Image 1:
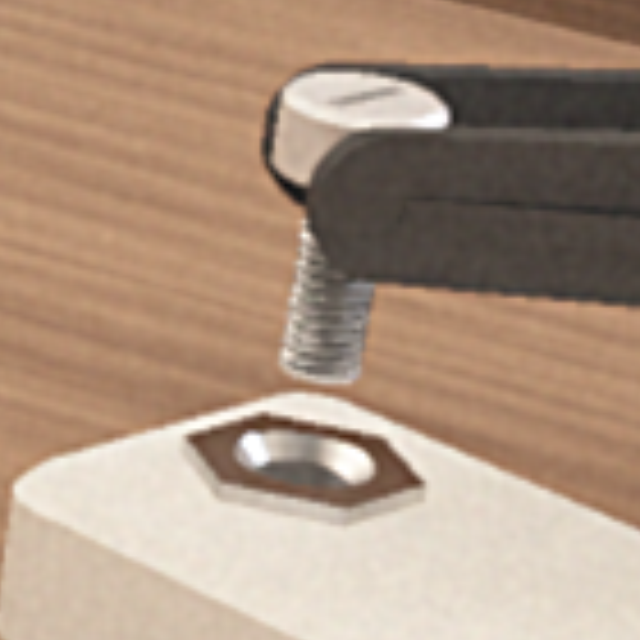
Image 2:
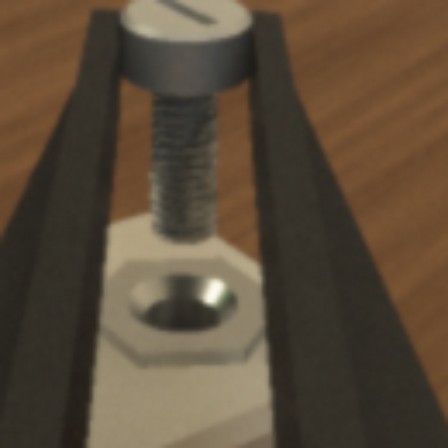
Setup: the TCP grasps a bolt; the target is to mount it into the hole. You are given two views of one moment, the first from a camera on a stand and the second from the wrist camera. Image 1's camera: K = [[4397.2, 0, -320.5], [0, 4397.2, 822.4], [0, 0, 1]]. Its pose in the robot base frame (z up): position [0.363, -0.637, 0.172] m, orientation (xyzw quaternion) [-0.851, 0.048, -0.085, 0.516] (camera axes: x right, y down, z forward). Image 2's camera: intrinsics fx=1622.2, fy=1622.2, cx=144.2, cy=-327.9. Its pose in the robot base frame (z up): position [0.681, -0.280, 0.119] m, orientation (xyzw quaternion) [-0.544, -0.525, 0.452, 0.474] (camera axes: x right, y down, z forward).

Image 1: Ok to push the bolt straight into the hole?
Yes. It's lined up and straight, so slide it straight in.
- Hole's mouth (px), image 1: (304, 459)
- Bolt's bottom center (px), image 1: (319, 369)
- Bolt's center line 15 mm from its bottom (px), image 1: (345, 218)
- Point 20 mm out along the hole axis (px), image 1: (338, 260)
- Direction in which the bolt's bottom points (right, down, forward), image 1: [-0.09, 0.89, 0.45]
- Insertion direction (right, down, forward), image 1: [-0.09, 0.89, 0.45]
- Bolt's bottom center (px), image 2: (183, 229)
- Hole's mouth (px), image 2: (182, 302)
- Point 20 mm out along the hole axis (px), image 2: (184, 142)
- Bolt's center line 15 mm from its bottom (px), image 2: (184, 108)
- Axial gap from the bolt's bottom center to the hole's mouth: 9.1 mm
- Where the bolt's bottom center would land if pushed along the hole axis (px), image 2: (182, 302)
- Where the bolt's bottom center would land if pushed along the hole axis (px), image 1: (304, 459)
